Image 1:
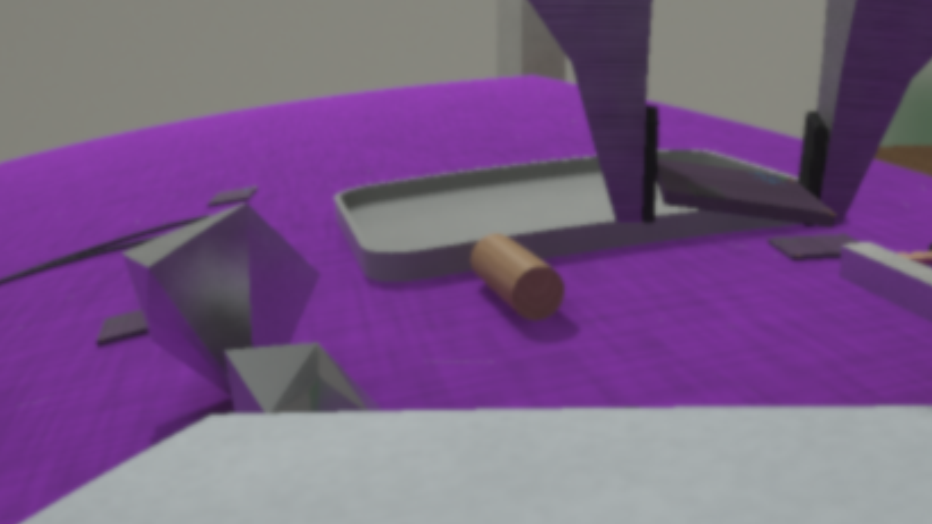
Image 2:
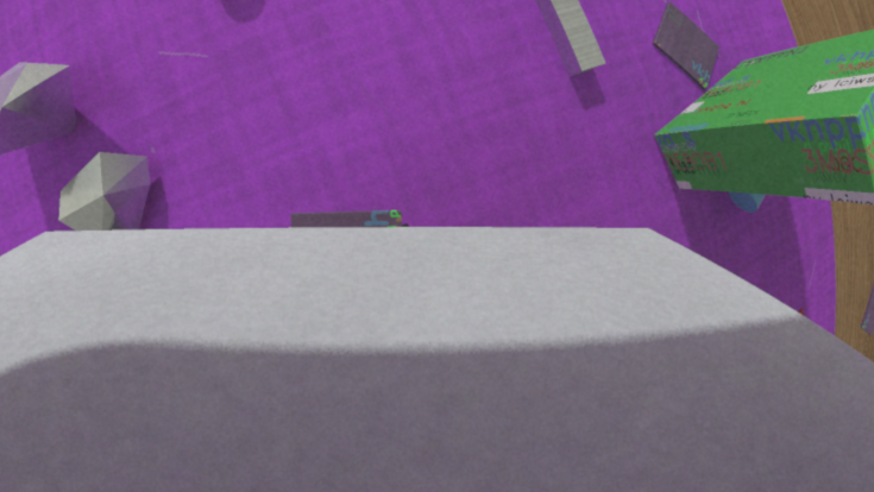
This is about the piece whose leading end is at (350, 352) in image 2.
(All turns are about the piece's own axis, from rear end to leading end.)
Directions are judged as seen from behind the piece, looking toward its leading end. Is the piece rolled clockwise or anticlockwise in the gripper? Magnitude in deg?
7° anticlockwise
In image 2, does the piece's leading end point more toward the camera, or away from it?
away
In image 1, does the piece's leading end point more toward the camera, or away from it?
toward
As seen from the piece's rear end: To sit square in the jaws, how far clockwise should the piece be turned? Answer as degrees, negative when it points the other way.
7
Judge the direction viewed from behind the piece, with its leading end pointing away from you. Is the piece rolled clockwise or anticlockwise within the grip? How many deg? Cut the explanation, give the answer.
7° anticlockwise
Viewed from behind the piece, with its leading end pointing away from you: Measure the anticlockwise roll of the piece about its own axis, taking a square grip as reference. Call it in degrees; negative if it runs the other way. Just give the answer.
7
